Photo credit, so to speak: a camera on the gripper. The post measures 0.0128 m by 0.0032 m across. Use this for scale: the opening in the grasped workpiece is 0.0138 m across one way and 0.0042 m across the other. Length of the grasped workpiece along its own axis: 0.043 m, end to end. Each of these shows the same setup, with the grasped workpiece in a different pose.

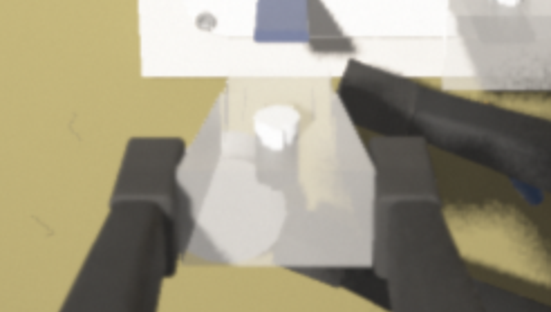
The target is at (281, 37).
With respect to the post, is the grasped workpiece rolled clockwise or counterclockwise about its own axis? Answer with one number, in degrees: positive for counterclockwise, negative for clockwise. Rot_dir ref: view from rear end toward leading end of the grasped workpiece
0

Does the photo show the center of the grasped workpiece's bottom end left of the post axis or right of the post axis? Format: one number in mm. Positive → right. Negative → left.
0

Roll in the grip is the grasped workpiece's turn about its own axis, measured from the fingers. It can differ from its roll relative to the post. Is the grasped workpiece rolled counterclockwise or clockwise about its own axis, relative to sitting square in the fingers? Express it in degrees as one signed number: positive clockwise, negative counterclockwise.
0

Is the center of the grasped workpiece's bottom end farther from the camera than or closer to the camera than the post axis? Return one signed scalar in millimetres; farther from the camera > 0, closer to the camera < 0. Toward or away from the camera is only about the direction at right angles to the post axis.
0

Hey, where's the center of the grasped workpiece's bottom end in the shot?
(279, 92)

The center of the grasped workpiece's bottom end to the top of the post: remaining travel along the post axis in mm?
26 mm

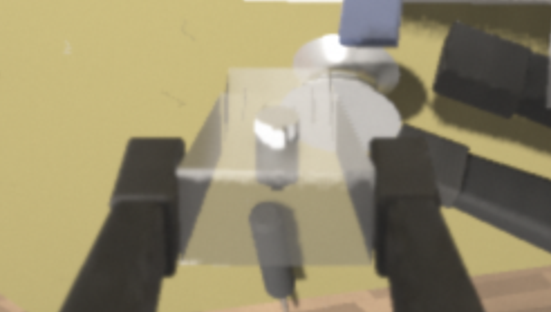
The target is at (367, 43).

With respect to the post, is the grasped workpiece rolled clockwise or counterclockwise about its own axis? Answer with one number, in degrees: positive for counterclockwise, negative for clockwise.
-6

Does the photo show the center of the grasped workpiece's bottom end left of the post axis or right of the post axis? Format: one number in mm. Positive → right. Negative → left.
-16

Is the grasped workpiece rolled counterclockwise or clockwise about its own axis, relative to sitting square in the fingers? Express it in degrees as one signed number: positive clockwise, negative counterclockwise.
0

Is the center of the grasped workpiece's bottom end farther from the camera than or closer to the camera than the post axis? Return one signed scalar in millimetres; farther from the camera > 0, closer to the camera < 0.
+4

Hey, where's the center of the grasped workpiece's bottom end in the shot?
(279, 92)

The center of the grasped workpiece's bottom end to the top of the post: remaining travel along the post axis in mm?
13 mm

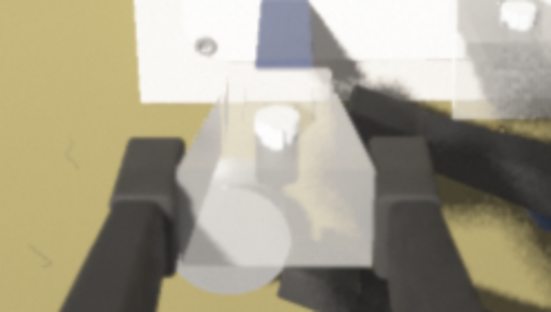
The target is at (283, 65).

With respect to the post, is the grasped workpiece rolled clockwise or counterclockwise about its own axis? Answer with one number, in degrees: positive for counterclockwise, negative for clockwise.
-1

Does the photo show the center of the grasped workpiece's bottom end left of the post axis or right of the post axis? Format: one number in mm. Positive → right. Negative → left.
-1

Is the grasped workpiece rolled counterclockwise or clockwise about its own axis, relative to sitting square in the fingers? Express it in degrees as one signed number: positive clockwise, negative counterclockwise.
0

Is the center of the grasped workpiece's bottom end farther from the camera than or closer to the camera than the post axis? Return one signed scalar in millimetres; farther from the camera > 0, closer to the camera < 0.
-2

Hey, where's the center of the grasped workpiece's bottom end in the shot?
(279, 92)

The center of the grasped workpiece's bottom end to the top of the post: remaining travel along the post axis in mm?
16 mm

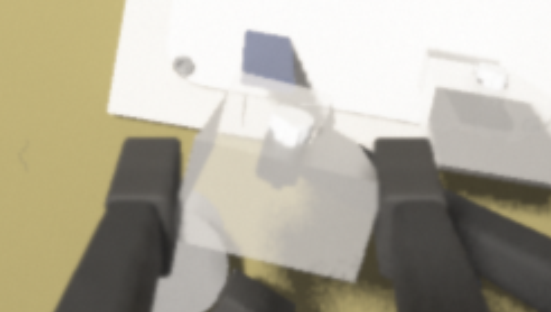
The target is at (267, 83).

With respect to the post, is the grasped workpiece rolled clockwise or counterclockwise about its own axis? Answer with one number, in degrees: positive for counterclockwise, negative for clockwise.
-4

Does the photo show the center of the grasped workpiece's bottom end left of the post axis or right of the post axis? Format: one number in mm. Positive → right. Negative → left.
+2

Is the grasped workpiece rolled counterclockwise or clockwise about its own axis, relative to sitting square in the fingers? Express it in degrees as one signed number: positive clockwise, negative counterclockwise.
+15

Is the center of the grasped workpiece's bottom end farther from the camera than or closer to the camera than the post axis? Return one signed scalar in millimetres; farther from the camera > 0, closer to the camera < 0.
-4

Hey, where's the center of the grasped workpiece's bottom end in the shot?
(277, 106)

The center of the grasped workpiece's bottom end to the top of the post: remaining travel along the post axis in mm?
25 mm

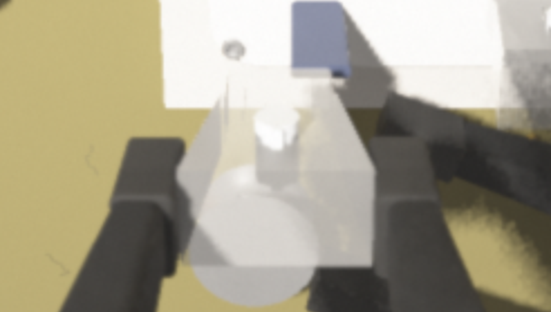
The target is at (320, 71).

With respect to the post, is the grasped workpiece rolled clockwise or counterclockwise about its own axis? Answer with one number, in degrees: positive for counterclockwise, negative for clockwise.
0

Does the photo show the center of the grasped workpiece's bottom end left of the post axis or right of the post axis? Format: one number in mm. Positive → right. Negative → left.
-8

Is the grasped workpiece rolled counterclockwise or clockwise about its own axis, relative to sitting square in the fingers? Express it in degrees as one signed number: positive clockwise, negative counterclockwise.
0

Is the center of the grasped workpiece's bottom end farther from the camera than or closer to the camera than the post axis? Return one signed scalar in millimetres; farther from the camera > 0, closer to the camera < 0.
0

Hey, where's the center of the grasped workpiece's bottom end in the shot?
(279, 92)

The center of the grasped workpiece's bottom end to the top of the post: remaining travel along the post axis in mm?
8 mm

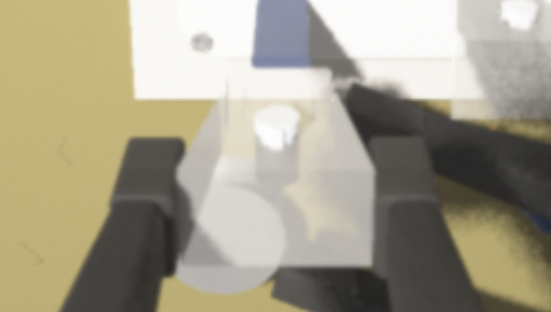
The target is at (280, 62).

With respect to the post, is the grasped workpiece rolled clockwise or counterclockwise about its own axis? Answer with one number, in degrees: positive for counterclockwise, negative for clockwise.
0

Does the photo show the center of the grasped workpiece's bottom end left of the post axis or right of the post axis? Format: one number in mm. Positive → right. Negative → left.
0

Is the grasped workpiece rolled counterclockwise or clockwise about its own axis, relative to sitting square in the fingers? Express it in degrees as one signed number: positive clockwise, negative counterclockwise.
0

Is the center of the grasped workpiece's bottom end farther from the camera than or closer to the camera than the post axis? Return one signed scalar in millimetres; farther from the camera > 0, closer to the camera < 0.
0

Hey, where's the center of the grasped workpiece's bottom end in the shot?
(279, 92)

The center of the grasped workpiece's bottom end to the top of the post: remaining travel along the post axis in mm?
13 mm

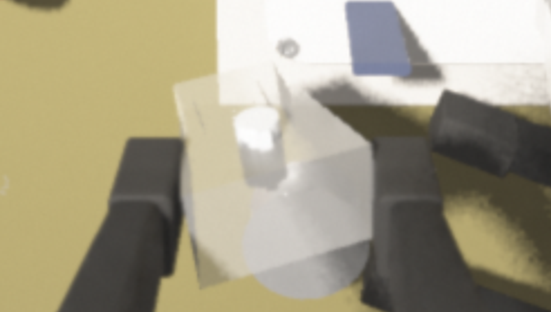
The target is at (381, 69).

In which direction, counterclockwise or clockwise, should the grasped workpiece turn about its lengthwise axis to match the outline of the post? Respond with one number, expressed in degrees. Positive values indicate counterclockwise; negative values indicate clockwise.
-7

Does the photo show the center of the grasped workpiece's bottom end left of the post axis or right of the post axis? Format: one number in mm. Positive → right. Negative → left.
-32

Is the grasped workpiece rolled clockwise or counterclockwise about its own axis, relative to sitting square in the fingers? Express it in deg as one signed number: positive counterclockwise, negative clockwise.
+7

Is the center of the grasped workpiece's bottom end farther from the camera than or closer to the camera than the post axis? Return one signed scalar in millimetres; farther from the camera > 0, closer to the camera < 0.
-3

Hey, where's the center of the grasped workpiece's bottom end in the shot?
(227, 95)

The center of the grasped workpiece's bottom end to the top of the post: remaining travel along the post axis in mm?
15 mm

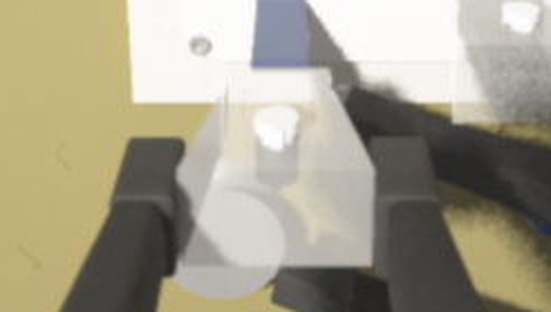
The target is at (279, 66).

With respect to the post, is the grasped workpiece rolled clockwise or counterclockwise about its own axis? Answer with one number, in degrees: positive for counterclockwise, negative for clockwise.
0

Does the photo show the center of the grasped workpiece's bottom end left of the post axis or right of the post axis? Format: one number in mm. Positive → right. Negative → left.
0

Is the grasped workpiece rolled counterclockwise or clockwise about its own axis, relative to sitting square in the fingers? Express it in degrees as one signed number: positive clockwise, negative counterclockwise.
0

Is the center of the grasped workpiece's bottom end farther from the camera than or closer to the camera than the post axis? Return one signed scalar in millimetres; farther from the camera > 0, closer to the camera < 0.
0

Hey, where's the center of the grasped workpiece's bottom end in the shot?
(279, 92)

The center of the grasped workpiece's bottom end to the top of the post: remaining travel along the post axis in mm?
11 mm
